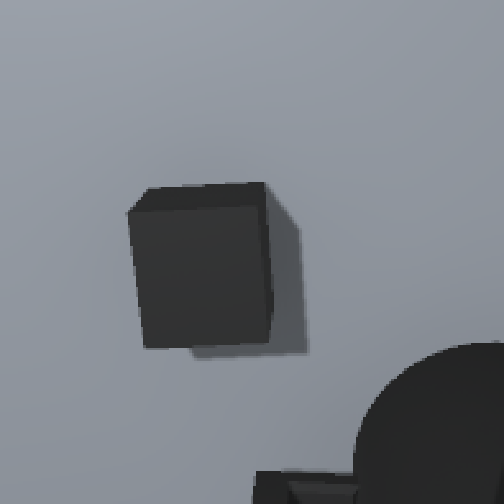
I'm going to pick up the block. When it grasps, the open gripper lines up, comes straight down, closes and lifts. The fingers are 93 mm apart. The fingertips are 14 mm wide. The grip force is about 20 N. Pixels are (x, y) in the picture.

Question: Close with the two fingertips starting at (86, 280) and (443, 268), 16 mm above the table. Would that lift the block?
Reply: Yes
